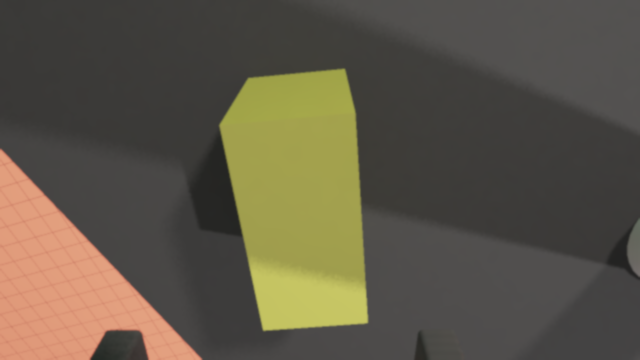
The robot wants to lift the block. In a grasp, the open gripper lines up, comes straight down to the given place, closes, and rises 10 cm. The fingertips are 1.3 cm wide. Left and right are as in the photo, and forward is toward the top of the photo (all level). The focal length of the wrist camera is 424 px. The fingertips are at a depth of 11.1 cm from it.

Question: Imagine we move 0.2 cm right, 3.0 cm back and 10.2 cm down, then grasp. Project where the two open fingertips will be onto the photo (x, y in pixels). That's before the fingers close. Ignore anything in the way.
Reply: [234, 229] and [372, 229]

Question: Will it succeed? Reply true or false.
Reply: true

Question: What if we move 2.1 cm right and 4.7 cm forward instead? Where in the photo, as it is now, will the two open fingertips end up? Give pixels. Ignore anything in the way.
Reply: [206, 194] and [536, 194]

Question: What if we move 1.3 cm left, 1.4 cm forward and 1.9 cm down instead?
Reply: [116, 262] and [360, 262]

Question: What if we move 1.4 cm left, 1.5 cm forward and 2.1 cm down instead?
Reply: [117, 253] and [358, 253]

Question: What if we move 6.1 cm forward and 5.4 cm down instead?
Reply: [173, 68] and [400, 68]
